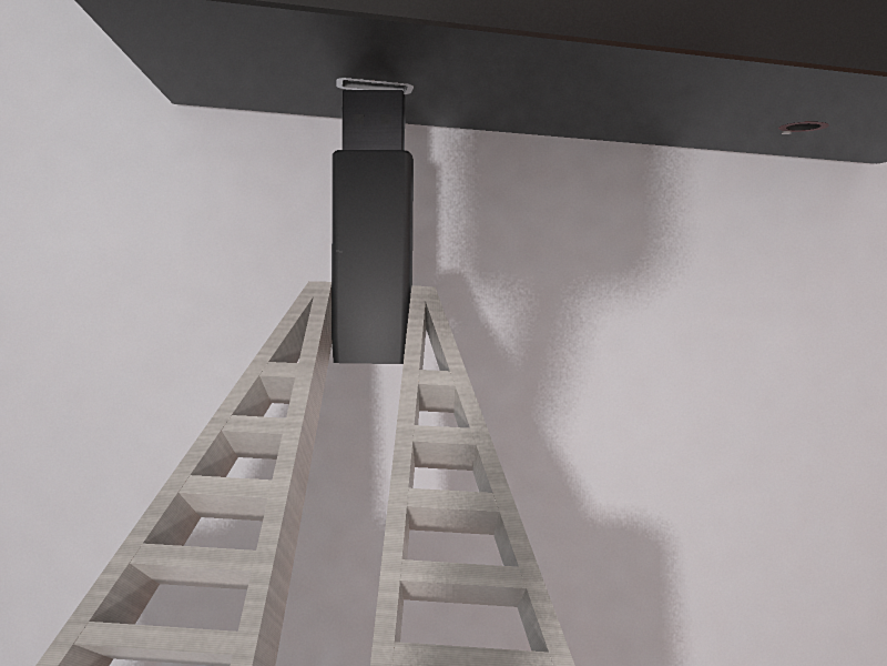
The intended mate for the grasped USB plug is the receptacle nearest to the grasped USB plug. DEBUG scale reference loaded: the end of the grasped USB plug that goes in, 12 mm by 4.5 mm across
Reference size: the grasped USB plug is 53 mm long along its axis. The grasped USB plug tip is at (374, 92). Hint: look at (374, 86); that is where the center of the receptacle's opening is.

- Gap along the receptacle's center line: 1.5 mm
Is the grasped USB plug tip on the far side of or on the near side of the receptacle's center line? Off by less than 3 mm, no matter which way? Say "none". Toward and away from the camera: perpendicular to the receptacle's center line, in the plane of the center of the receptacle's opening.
none
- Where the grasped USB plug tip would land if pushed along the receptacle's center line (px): (374, 85)
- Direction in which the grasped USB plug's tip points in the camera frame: [0.01, -1.00, -0.05]
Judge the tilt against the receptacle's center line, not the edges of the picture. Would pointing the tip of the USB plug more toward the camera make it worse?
No
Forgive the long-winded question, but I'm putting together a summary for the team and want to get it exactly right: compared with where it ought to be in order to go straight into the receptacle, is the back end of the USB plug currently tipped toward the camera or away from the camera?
Toward
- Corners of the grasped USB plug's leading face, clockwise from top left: (342, 89), (403, 89), (405, 96), (346, 96)
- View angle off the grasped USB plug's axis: 73 degrees
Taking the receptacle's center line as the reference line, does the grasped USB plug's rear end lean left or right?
Right
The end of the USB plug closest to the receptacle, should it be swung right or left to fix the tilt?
It should be swung right.
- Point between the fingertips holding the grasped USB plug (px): (373, 298)
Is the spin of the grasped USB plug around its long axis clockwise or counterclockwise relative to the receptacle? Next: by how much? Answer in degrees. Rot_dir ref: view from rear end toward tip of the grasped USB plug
Counterclockwise, 12 degrees
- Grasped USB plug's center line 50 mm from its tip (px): (372, 344)
